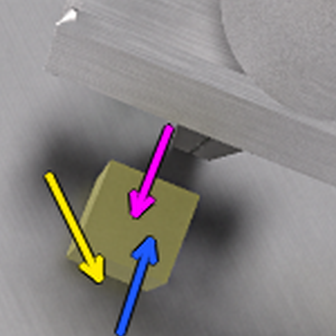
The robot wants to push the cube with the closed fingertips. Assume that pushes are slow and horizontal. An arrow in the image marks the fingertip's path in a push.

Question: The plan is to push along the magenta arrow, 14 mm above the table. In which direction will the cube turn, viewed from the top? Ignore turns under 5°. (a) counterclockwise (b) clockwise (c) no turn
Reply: c
